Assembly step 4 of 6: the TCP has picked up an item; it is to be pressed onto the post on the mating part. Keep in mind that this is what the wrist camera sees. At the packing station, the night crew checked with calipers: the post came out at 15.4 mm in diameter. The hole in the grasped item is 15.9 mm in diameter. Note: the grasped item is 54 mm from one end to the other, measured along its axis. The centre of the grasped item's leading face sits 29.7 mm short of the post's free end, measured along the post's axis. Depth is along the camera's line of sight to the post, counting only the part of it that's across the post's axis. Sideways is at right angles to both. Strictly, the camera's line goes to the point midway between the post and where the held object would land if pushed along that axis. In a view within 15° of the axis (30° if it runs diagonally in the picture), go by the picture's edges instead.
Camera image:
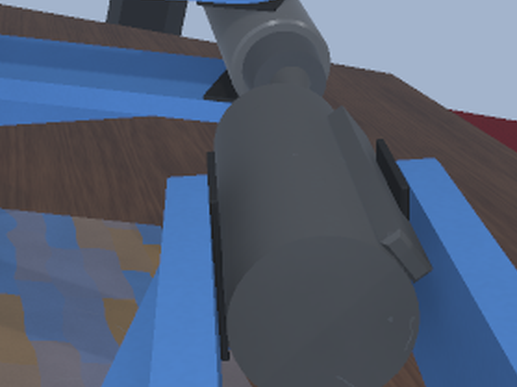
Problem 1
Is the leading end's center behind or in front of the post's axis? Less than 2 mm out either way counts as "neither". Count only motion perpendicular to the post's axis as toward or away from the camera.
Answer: in front
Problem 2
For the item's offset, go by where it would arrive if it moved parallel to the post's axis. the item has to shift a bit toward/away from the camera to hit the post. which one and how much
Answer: away, 9.5 mm
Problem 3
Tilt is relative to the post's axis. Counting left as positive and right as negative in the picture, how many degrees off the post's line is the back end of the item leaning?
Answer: 3°
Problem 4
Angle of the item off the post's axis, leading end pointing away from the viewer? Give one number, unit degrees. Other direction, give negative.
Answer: 10
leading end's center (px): x=278, y=145
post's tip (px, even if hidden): x=295, y=97
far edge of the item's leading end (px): x=303, y=199
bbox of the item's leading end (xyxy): [213, 82, 343, 204]
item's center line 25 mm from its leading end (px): x=295, y=210
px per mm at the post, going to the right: 5.5
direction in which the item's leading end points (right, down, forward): [-0.02, -0.32, 0.95]
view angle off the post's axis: 28°
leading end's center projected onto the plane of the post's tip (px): x=246, y=68
